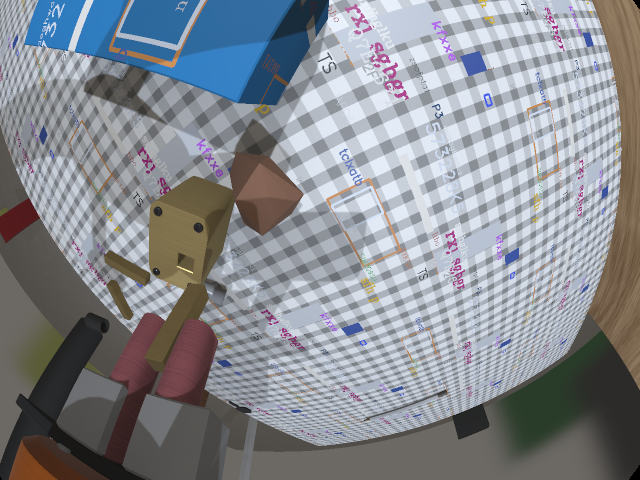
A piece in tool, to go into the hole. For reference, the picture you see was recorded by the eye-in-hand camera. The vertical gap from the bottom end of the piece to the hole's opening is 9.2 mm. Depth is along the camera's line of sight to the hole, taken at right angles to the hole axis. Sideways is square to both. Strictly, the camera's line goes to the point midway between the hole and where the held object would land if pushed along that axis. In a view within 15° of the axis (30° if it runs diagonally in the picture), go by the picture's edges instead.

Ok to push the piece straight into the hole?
Not yet. Turn the piece 23° clockwise, as seen from its rear end. Move the piece 14 mm left and 1 mm closer to the camera. Then slide it straight in.

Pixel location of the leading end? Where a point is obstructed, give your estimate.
[199, 290]

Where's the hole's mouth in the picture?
[185, 263]

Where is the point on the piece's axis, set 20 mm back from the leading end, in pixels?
[183, 317]

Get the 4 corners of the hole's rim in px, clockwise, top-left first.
[178, 253], [193, 259], [192, 272], [177, 266]

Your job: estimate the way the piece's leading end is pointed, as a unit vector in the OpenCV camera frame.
[0.02, -0.46, 0.89]

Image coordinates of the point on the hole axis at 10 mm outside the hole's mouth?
[177, 274]

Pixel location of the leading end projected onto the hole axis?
[177, 273]

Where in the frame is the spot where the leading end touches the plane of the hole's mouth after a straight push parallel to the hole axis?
[205, 279]
